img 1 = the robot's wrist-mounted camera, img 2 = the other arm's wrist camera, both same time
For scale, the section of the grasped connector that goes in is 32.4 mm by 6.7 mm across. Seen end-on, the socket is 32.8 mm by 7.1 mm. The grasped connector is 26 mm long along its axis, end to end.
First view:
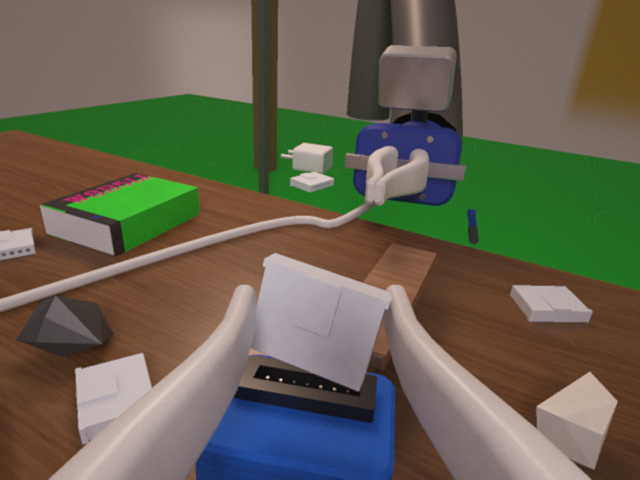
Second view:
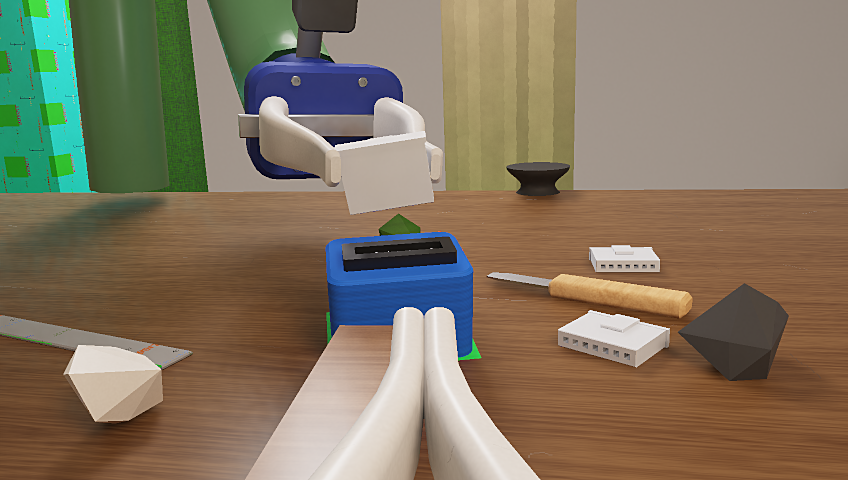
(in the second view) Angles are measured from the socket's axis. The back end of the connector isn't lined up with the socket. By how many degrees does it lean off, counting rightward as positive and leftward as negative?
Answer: -8°
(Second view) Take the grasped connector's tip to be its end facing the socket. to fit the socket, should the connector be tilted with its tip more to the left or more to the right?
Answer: left
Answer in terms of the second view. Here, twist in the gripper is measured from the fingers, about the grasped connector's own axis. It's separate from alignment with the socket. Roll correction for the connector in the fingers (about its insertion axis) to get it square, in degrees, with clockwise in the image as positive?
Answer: -17°
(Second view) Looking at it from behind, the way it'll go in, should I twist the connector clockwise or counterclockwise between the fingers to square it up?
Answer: counterclockwise
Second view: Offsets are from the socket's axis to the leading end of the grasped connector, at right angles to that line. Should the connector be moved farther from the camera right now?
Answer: No
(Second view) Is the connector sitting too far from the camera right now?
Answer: Yes
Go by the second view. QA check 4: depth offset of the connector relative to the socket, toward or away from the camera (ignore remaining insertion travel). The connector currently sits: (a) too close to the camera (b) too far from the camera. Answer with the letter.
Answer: b
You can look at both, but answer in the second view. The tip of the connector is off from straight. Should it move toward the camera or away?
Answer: toward
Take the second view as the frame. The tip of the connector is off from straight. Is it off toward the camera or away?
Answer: away
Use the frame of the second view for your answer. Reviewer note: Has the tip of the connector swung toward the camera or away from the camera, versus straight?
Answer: The tip has swung 6° away from the camera.
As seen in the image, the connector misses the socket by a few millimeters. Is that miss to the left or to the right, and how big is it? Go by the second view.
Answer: To the left, 1.8 mm
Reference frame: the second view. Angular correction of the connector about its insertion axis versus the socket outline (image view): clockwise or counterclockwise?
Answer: counterclockwise
